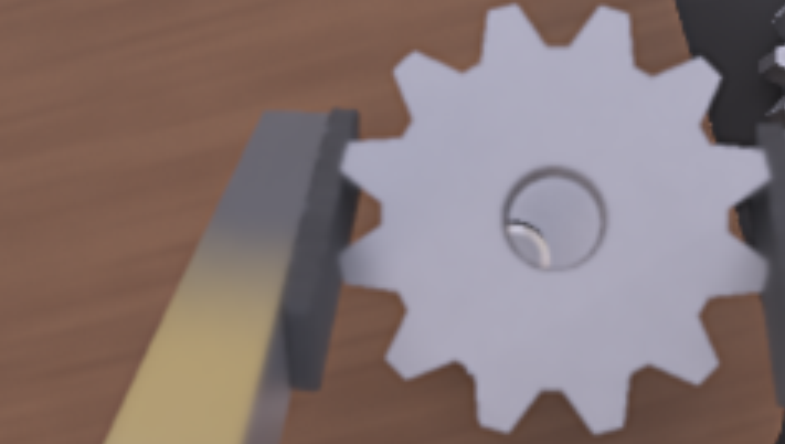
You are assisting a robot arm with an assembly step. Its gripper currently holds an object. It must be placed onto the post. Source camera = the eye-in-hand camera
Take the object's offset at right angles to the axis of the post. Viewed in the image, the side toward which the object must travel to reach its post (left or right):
Left
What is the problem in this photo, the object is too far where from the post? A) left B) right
B
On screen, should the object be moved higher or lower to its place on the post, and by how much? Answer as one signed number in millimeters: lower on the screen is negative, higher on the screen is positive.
-3 mm
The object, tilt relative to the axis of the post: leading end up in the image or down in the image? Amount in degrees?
1° down
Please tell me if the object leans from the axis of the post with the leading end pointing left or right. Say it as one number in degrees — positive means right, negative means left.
1
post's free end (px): [515, 259]
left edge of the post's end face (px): [488, 258]
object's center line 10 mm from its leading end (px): [554, 220]
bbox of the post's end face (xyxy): [488, 232, 541, 285]
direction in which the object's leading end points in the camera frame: [-0.04, 0.22, 0.97]
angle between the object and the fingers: 37°
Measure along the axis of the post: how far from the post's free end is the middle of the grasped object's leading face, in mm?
Unclear when looking along the axis: about 7 to 22 mm. A look from the side would help.
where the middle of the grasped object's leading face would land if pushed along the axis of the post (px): [549, 224]
